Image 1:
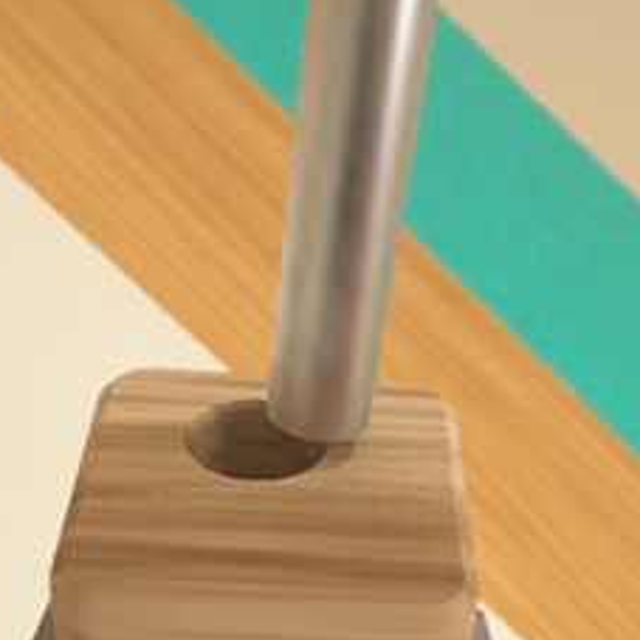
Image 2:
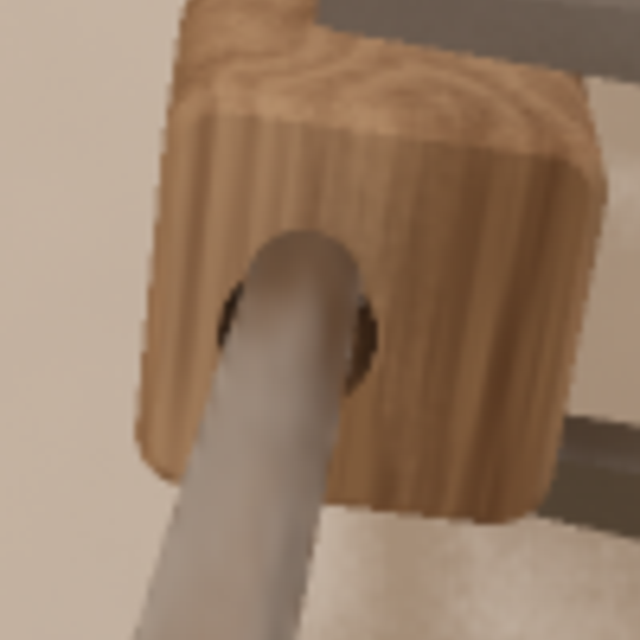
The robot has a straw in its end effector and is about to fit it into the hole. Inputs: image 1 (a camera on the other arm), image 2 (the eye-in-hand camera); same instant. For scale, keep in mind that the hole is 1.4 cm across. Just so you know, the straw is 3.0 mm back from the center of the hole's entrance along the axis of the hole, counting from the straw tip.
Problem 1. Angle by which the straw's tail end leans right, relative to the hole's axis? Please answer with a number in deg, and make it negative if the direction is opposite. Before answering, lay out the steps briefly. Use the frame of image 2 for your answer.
Leading end at (304, 287)
50 mm back along its center line: (248, 511)
If it were straight, that would be at (298, 563)
The difference has a component of 51.2 px left
At about 14.31 px/mm, that's 51.2 / 14.31 = 3.6 mm
Its tail end leans asin(3.6 / 50) = 4° that way, so its leading end points right
So: -4

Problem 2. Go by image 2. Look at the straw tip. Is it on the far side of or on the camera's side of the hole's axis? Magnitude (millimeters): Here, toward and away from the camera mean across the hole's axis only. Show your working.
Image 2: leading end at (304, 287), hole at (297, 336)
Image 1: leading end at (317, 415), hole at (256, 438)
Let g be the gap along the axis, d the offset away from image 2's camera, and s the offset to the right in image 2
s ≈ 0.5 mm
In image 2 it looks -4.1 mm out along the axis: 0.39 g + 0.92 d = -4.1
In image 1 it looks 2.4 mm out along the axis: 0.83 g - 0.03 d - 0.56 s = 2.4
Solving: g = 3.0 mm, d = -5.7 mm
So: 5.7 mm to the camera's side
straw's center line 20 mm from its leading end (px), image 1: (345, 209)
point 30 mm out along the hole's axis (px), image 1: (261, 127)
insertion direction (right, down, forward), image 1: [-0.09, 0.73, 0.67]
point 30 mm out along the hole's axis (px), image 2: (294, 490)
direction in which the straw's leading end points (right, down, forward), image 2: [0.05, -0.52, 0.85]
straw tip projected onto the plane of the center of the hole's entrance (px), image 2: (304, 273)
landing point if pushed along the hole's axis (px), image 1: (316, 441)
